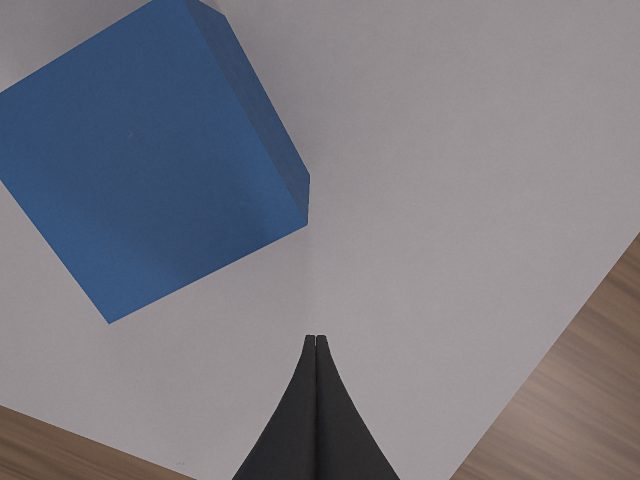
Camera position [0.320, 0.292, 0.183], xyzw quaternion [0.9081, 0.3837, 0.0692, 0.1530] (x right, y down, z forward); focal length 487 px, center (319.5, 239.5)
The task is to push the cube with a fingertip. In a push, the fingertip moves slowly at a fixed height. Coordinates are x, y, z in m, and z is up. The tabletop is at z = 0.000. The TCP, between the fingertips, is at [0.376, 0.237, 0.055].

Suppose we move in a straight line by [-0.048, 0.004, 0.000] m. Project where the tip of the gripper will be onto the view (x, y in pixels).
[203, 226]

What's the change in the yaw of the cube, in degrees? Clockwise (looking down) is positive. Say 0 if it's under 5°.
0

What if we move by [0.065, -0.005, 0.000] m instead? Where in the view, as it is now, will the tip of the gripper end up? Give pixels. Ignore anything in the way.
[439, 473]

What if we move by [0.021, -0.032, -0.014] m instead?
[291, 415]

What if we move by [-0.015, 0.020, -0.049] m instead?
[324, 219]

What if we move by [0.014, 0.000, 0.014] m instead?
[350, 402]
